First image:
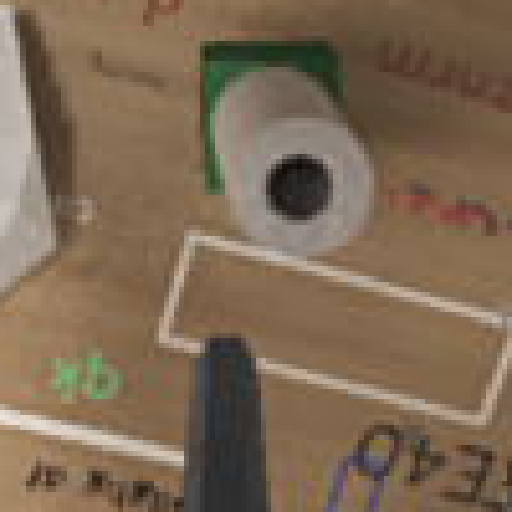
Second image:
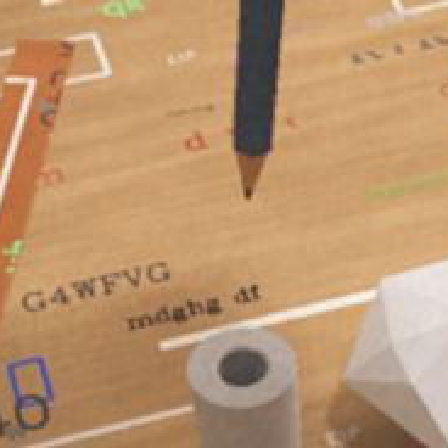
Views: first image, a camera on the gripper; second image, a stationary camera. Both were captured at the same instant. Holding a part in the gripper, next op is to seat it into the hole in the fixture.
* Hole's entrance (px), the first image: x=301, y=188
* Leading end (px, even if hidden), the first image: x=225, y=339
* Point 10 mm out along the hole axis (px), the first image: x=308, y=206
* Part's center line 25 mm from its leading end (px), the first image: x=225, y=384
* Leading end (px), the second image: x=247, y=198
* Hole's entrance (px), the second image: x=241, y=366
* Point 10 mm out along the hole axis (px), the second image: x=237, y=329
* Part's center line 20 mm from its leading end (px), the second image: x=253, y=114
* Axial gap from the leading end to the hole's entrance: 0.0253 m
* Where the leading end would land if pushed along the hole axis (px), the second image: x=257, y=297
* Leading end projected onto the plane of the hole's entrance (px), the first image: x=214, y=281
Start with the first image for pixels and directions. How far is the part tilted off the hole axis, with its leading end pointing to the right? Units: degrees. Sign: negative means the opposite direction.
1
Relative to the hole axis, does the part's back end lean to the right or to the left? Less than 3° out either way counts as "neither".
neither
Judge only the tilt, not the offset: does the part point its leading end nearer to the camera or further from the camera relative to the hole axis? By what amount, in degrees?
Further, 9°
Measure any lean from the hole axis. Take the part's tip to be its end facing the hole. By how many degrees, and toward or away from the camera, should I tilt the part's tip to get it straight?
9 degrees, toward the camera.
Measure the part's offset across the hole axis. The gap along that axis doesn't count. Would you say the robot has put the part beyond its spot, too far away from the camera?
Yes
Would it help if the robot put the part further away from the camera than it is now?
No
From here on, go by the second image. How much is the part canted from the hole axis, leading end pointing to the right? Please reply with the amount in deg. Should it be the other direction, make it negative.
-7
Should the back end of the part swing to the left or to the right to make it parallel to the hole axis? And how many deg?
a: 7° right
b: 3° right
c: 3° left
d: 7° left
d
